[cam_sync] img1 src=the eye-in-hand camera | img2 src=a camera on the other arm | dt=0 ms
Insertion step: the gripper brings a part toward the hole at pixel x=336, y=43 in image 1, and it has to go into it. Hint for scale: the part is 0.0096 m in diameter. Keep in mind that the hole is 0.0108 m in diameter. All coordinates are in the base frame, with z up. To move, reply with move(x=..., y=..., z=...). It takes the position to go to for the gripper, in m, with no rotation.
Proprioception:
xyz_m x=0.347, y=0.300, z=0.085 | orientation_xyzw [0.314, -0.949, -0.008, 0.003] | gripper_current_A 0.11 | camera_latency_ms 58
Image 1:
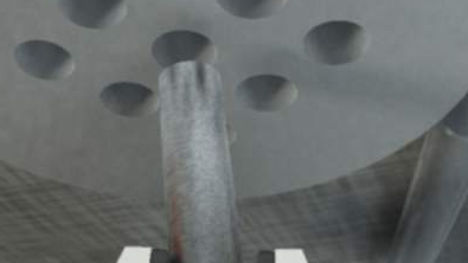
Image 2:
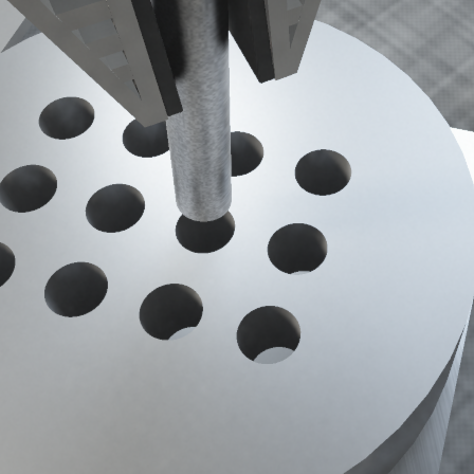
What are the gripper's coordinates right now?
x=0.347, y=0.300, z=0.085
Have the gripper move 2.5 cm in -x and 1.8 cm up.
move(x=0.322, y=0.300, z=0.103)
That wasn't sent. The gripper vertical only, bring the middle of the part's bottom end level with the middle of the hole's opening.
move(x=0.347, y=0.300, z=0.078)
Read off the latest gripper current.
0.11 A
